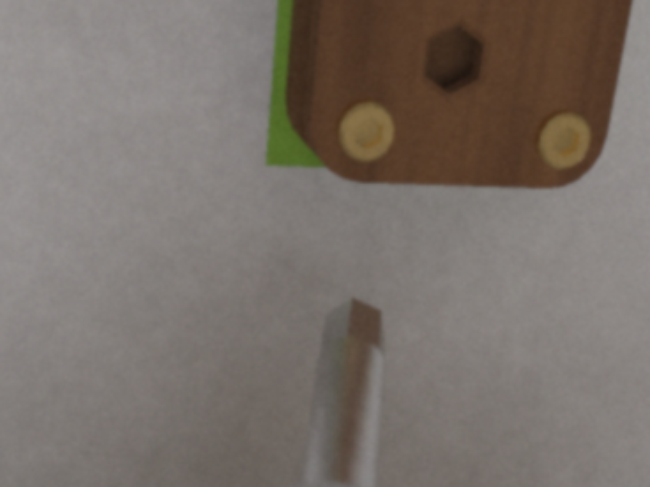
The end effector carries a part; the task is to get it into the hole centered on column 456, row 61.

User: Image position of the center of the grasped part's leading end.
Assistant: (355, 326)
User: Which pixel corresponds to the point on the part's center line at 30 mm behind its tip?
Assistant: (340, 470)
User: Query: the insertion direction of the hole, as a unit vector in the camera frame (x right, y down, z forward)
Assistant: [-0.34, -0.53, 0.77]
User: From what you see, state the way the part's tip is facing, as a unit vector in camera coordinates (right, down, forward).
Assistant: [-0.01, -0.53, 0.85]
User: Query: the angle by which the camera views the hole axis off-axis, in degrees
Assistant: 24.8°
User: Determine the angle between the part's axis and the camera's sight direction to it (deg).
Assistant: 21.3°
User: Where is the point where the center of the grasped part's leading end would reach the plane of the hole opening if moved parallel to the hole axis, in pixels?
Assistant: (300, 254)
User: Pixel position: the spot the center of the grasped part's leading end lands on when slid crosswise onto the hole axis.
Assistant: (530, 116)
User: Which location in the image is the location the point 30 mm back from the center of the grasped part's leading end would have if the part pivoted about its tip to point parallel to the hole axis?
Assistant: (468, 475)
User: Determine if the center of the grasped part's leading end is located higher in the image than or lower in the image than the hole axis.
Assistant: Lower
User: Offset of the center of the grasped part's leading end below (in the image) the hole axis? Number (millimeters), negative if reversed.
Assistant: +17.7
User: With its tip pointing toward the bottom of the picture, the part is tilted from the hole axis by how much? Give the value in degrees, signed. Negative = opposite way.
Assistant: +2.7
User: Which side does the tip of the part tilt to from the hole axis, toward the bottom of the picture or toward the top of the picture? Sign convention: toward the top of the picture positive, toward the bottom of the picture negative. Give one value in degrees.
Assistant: -2.7
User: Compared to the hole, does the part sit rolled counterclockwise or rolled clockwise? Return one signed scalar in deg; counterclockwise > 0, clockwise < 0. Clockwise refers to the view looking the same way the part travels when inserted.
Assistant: +12.0
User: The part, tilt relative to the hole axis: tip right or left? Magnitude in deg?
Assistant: Right, 19.2°
